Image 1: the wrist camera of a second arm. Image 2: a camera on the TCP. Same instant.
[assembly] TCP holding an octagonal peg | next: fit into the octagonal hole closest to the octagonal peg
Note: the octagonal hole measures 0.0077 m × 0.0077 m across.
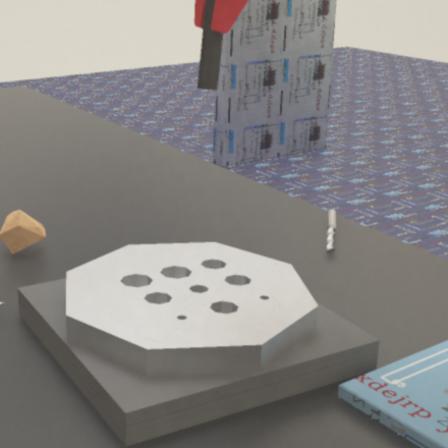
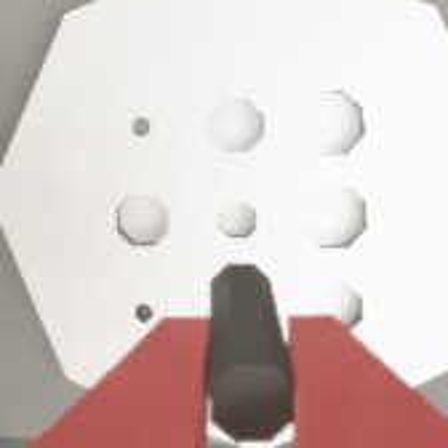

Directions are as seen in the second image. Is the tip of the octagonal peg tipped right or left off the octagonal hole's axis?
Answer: Left
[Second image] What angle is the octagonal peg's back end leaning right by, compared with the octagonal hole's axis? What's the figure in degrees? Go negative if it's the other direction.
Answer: +2
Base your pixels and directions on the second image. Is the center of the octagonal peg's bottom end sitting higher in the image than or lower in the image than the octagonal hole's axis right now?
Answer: Lower
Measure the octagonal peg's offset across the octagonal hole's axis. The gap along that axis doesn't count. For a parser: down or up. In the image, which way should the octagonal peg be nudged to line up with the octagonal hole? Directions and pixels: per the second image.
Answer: up
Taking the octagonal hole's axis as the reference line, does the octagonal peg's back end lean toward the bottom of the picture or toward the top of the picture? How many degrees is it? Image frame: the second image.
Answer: 6° down
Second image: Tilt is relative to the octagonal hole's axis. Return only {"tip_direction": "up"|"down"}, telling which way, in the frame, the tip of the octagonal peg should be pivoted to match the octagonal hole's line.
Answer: {"tip_direction": "down"}
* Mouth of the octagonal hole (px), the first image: x=198, y=288
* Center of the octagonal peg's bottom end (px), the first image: x=207, y=88
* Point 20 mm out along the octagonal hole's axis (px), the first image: x=199, y=244
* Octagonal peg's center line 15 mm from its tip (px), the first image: x=211, y=49
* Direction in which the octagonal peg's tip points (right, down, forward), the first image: [-0.07, 0.96, 0.26]
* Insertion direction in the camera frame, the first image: [0.01, 0.95, 0.33]
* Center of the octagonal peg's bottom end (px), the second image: x=240, y=291
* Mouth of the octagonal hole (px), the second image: x=238, y=220
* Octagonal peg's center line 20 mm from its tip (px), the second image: x=245, y=337
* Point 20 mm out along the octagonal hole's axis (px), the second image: x=237, y=228
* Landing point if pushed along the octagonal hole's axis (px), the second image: x=241, y=230
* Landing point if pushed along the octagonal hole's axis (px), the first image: x=202, y=287
